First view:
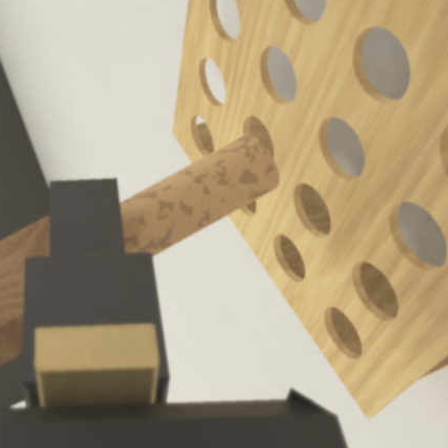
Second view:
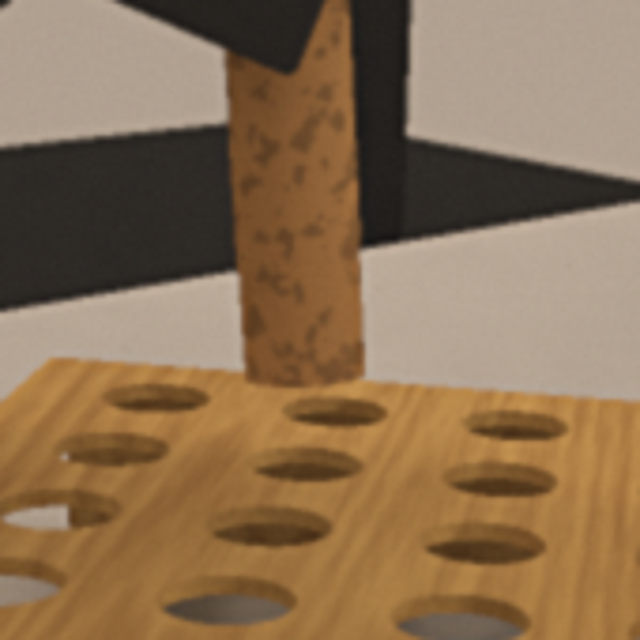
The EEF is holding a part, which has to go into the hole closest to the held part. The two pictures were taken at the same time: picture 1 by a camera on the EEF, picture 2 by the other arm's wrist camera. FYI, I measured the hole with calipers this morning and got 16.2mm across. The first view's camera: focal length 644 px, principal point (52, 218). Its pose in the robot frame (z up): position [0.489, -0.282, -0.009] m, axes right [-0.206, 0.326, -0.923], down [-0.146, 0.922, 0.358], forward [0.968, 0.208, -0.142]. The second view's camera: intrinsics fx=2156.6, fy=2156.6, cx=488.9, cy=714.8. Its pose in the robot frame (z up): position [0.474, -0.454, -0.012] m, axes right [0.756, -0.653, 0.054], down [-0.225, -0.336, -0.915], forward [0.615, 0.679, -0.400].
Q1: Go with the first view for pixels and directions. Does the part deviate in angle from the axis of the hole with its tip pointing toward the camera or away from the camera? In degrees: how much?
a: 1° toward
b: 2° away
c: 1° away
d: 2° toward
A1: d
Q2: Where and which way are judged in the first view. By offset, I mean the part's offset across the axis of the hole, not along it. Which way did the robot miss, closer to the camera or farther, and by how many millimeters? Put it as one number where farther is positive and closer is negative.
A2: +1.4 mm
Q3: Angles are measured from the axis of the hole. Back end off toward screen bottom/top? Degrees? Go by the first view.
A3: Toward screen bottom, 7°
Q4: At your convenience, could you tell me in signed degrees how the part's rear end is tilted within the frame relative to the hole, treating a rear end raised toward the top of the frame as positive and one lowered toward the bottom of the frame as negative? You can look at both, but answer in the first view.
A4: -7°
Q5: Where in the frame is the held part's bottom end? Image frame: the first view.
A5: (259, 162)
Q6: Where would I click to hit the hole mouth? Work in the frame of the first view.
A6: (340, 148)
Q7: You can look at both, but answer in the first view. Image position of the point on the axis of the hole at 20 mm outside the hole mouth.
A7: (267, 177)
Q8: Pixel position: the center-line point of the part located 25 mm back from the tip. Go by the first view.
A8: (169, 211)
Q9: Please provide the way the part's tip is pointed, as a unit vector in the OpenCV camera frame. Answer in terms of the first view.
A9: [0.88, -0.47, 0.12]
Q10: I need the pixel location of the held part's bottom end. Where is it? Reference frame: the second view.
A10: (305, 377)
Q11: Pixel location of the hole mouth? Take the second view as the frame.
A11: (269, 525)
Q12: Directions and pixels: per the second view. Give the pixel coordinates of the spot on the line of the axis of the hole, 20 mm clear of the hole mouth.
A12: (271, 370)
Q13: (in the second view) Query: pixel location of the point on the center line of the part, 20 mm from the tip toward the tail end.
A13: (296, 209)
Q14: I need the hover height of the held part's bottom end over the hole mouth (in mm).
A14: 19.7
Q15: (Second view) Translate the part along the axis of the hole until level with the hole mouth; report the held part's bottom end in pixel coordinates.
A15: (302, 530)
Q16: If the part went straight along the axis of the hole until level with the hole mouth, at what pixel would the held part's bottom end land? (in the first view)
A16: (330, 134)
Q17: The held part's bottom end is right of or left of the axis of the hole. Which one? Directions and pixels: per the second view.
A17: right
